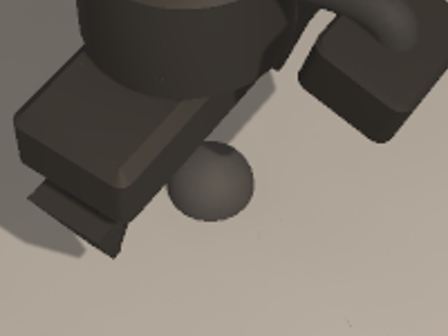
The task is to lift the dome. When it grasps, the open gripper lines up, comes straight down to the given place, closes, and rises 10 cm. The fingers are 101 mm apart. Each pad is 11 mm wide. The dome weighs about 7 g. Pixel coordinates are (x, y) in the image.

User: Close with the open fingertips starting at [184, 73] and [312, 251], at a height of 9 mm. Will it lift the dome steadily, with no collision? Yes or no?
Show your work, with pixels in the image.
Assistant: Way in: clear.
The fingers overlap it by 6 mm from their tips.
They meet a corner or a slope.
That's too steep for friction to hold.
Answer: No
